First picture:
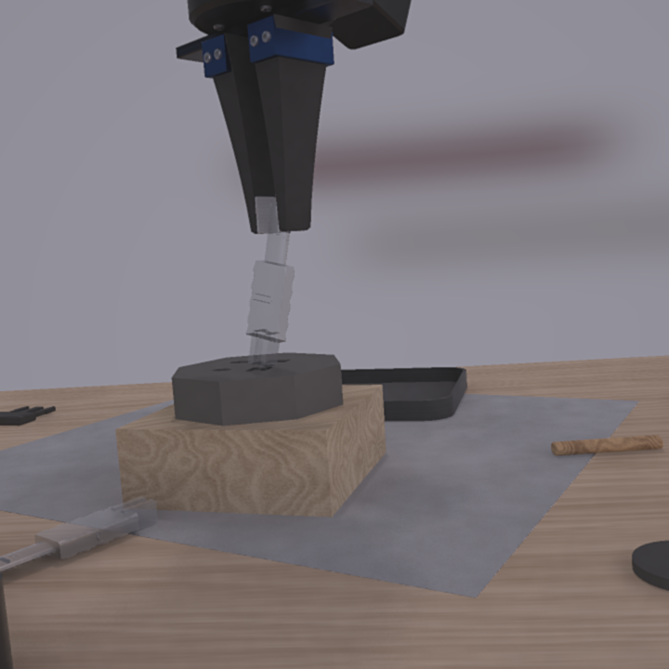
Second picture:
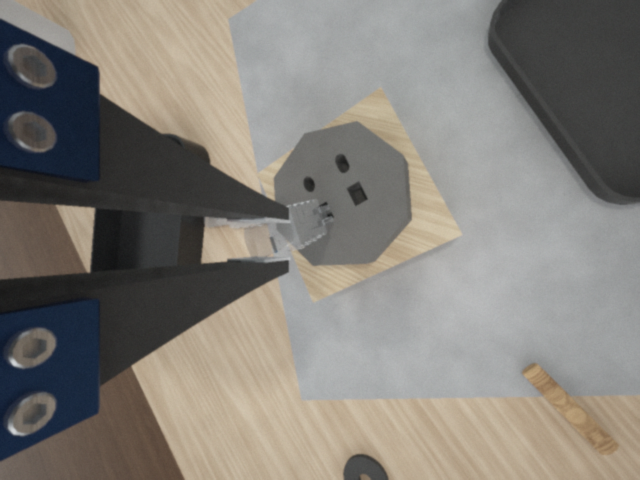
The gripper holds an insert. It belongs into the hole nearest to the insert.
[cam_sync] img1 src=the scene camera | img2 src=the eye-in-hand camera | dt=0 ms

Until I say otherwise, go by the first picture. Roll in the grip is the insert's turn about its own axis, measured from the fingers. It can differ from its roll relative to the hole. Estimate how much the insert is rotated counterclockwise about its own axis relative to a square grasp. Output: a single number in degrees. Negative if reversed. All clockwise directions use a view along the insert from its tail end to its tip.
14
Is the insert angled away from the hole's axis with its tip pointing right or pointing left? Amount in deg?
left, 11°
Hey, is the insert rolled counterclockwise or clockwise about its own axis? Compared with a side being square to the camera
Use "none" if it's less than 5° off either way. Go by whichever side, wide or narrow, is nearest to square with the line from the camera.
clockwise
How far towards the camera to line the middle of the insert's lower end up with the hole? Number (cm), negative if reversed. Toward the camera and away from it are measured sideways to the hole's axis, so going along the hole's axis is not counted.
0.0
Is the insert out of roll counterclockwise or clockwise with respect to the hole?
clockwise
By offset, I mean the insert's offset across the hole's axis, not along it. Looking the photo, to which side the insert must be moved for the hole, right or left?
Left
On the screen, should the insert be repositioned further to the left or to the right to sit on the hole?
It should be repositioned further to the left.
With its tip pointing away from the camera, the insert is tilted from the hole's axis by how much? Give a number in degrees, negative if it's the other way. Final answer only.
6
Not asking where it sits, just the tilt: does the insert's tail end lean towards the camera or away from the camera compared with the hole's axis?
towards
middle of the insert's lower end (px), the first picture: [262, 364]
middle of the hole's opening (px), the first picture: [259, 369]
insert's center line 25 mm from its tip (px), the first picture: [268, 316]
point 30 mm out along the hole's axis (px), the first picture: [254, 310]
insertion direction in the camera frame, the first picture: [0.07, 0.99, 0.11]
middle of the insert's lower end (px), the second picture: [323, 214]
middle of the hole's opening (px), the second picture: [322, 213]
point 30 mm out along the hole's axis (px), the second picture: [300, 209]
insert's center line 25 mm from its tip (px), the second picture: [309, 220]
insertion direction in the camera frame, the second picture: [0.40, 0.00, 0.92]
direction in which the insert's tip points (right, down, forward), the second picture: [0.32, -0.21, 0.93]
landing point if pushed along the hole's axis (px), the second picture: [324, 215]
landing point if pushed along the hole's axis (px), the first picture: [262, 368]
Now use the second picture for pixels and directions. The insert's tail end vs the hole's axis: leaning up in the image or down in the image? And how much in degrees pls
down, 11°
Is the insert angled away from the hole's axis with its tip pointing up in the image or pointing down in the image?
up
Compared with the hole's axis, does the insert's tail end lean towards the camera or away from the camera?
towards
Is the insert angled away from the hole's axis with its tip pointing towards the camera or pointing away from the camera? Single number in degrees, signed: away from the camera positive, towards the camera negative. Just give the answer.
7
